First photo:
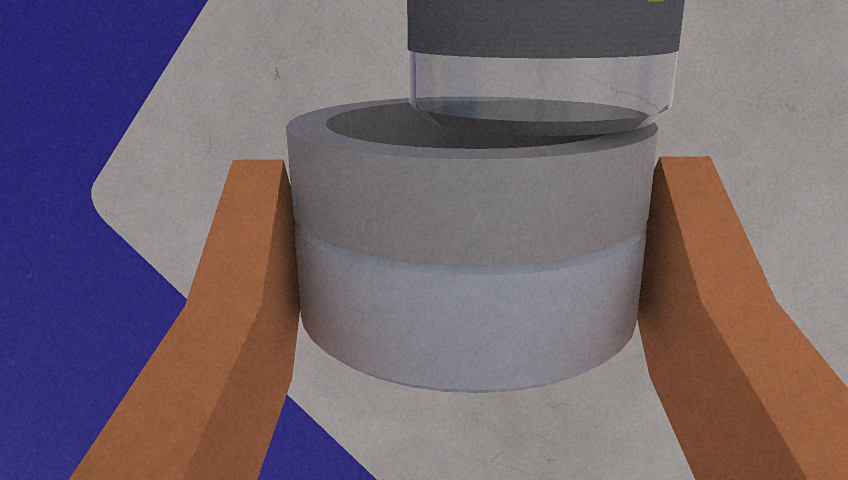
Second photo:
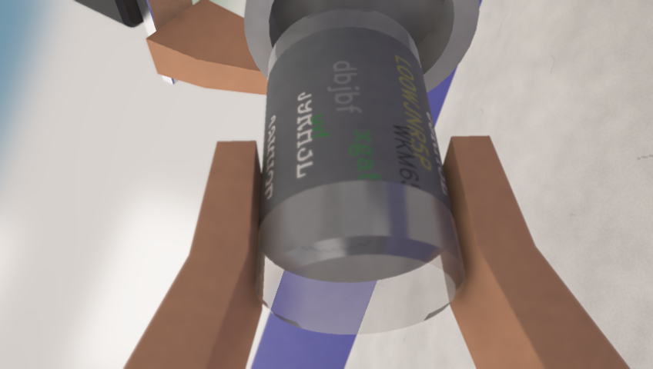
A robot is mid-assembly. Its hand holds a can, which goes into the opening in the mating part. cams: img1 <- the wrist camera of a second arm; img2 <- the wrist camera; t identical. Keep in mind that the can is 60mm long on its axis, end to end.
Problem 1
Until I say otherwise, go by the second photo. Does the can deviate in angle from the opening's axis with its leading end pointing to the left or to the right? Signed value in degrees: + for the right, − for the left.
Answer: 0

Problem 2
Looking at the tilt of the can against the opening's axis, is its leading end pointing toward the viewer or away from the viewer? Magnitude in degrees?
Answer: 0 degrees

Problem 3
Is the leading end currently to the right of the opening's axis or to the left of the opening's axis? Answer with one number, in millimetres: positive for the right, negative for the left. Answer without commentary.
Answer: -4.9

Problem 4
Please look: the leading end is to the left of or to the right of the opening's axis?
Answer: Left

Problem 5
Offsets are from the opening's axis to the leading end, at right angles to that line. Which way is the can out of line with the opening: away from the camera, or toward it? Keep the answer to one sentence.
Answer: It is out of line away from the camera.

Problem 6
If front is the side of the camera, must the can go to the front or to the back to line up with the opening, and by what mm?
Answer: To the front, 8.6 mm.
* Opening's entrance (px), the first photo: (468, 119)
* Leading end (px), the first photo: (535, 114)
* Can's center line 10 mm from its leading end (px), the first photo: (539, 40)
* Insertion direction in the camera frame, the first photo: [0.01, 0.94, 0.34]
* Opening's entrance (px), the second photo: (361, 31)
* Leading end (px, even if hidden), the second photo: (343, 67)
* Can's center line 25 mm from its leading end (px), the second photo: (349, 145)
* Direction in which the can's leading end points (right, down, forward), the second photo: [-0.03, -0.80, 0.60]
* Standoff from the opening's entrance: 1.2 mm
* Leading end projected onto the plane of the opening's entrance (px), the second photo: (343, 63)
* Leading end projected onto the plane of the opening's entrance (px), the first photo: (535, 123)

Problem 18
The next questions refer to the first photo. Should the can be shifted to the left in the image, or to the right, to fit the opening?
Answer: It should be shifted to the left.

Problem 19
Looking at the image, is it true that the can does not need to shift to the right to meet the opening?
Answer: Yes
